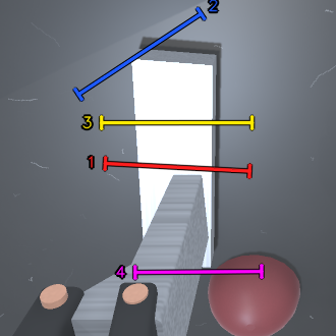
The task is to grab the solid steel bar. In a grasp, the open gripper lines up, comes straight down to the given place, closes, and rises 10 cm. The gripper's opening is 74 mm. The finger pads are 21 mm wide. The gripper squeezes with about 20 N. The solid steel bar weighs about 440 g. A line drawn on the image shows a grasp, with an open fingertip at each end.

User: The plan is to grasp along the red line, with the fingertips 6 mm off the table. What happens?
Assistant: It's held firmly, and lifts cleanly.
